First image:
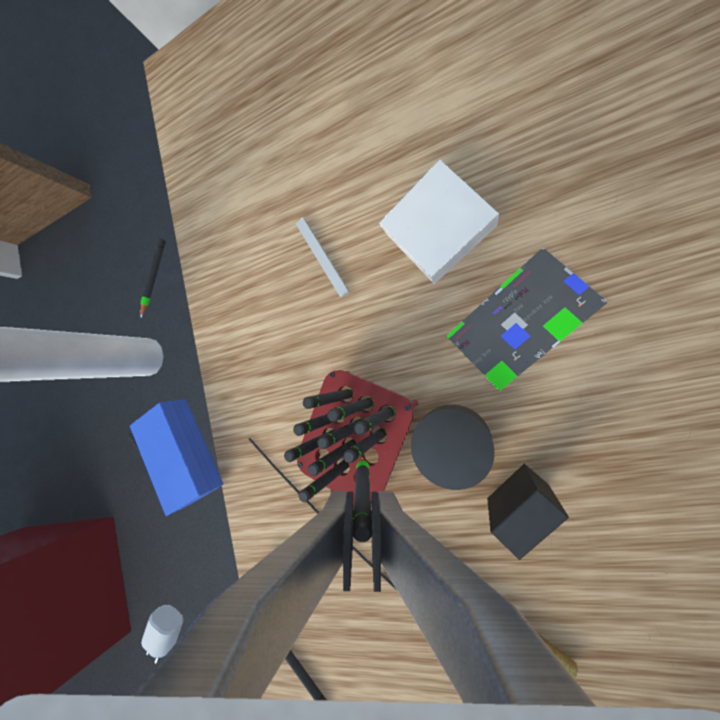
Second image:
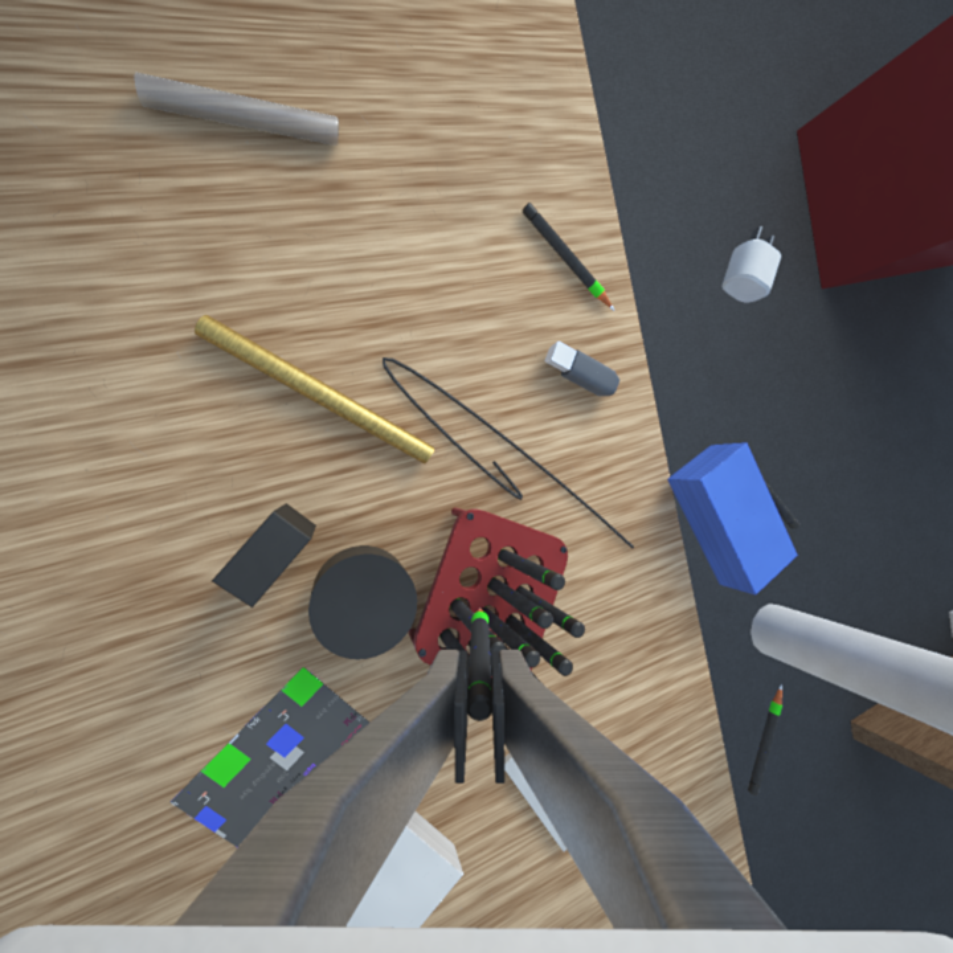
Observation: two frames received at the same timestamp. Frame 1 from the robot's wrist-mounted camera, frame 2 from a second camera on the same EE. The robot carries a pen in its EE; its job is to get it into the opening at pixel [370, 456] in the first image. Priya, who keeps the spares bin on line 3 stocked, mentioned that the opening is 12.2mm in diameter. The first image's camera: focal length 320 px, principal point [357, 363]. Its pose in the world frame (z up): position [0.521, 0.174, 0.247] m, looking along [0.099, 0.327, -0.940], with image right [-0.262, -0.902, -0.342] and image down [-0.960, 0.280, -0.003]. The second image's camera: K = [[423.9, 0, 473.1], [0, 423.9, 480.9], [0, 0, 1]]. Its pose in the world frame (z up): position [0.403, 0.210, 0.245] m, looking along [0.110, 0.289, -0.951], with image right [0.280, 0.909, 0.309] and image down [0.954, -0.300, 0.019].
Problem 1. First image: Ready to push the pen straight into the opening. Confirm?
Not yet. Swing the pen's rear end 19° left, pivoting on its leading end. Move the pen 5 mm left and 7 mm down in the image. Then slide it straight in.
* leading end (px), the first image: [362, 458]
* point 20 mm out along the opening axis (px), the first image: [360, 465]
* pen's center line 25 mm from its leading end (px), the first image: [362, 473]
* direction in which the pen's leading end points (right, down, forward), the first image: [0.02, -0.01, 1.00]
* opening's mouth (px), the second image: [470, 578]
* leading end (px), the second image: [480, 609]
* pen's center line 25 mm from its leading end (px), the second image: [480, 628]
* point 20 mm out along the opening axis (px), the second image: [482, 588]
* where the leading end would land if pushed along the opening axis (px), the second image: [462, 592]
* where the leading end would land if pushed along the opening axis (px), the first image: [376, 447]
